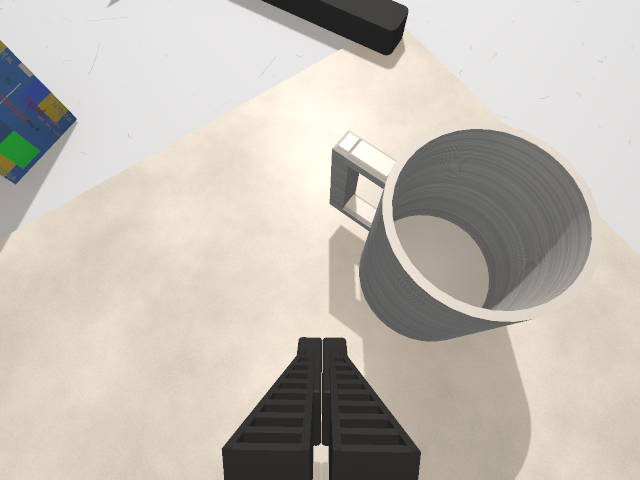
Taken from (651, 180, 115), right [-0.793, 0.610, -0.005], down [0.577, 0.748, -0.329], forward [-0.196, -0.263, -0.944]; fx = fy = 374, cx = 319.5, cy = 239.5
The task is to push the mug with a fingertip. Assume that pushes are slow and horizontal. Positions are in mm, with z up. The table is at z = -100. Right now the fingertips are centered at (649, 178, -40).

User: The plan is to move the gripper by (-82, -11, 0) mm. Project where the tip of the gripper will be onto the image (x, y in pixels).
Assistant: (452, 222)

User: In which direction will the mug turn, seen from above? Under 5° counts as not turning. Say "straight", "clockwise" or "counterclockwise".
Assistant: straight

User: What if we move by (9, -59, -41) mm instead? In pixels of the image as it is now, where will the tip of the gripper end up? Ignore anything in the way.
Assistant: (242, 280)

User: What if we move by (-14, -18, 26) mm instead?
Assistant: (322, 289)
